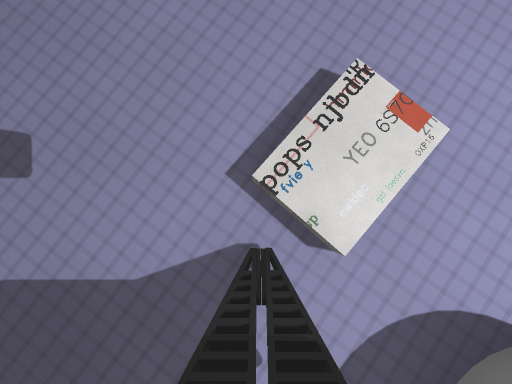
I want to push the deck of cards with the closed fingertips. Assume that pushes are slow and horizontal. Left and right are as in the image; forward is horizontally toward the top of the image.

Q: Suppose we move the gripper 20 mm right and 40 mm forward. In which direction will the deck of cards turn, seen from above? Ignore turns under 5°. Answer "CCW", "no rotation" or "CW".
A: CW

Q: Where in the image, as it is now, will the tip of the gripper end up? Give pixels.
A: (292, 187)

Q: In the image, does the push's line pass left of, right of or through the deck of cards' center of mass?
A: Left of it

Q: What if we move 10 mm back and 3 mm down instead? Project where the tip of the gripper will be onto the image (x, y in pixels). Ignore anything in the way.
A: (260, 267)

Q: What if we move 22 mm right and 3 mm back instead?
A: (296, 256)

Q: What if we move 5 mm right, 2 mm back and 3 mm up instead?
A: (268, 256)
